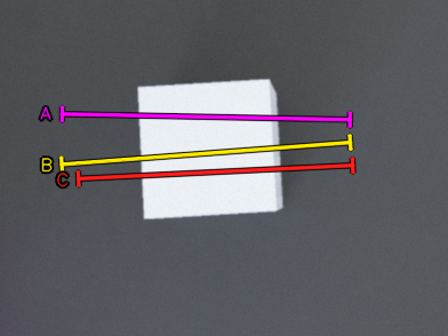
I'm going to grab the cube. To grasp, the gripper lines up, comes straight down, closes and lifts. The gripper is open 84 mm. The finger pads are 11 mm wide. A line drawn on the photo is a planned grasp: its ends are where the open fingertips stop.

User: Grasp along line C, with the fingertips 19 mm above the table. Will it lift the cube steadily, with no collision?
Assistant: Yes.
